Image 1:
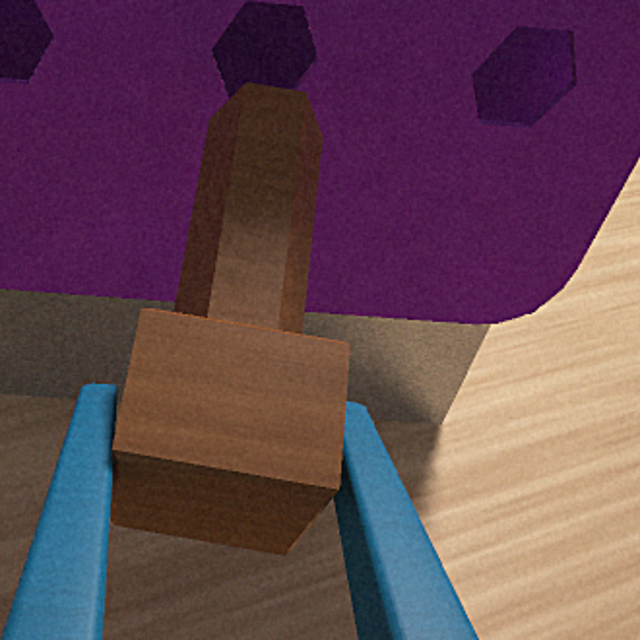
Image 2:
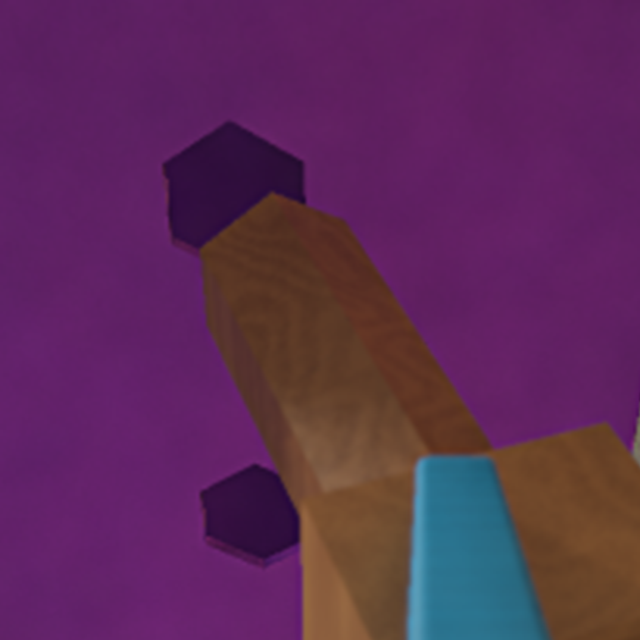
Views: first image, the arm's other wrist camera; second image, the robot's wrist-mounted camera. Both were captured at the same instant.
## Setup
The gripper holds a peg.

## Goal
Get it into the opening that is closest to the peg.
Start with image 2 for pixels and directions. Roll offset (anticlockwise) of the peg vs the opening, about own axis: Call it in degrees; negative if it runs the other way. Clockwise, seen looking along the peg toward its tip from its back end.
0

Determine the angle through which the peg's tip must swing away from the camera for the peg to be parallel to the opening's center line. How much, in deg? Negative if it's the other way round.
4

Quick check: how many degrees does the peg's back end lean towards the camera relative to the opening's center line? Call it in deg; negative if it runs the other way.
-4
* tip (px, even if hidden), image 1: (266, 123)
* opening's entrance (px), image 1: (265, 56)
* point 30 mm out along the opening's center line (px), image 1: (280, 117)
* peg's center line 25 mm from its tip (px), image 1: (252, 224)
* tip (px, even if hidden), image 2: (271, 268)
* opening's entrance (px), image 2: (235, 203)
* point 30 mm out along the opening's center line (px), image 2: (219, 308)
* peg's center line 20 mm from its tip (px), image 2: (323, 359)
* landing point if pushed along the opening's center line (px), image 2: (277, 205)
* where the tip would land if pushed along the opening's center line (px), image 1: (258, 85)
